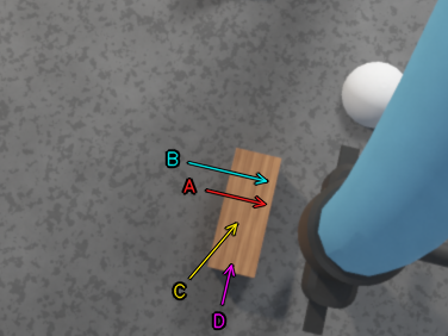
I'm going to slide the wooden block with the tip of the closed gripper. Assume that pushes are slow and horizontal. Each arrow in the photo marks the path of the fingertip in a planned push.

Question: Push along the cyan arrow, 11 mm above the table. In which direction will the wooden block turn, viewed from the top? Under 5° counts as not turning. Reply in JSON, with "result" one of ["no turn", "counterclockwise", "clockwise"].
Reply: {"result": "clockwise"}

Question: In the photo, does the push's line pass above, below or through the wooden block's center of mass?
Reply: Above it

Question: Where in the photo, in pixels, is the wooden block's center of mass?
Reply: (244, 213)

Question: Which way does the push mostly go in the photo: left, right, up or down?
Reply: right

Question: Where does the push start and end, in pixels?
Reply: From (188, 162) to (266, 181)
